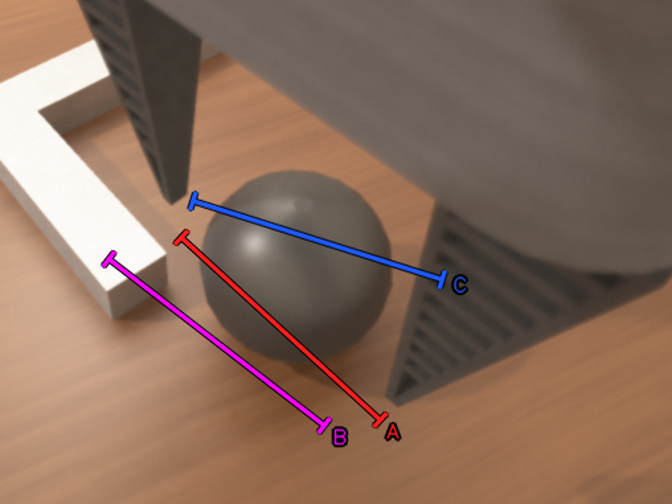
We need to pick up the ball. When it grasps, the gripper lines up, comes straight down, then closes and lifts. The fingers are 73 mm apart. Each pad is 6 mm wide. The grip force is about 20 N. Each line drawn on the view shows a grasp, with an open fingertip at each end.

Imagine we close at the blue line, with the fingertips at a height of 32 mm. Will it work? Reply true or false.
true
